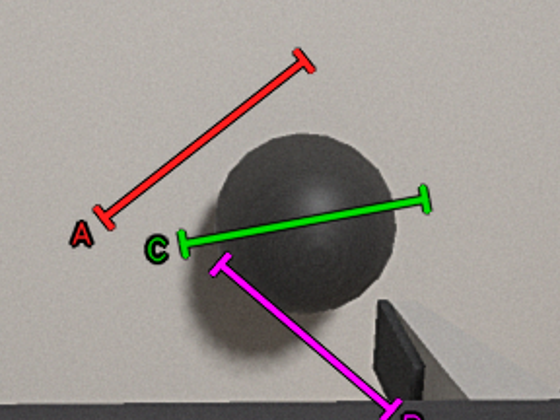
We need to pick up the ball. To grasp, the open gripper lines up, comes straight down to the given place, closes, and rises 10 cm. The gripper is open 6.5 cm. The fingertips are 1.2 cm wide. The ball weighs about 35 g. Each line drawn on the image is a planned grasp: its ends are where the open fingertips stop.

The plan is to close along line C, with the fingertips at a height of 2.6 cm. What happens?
It's held firmly, and lifts cleanly.
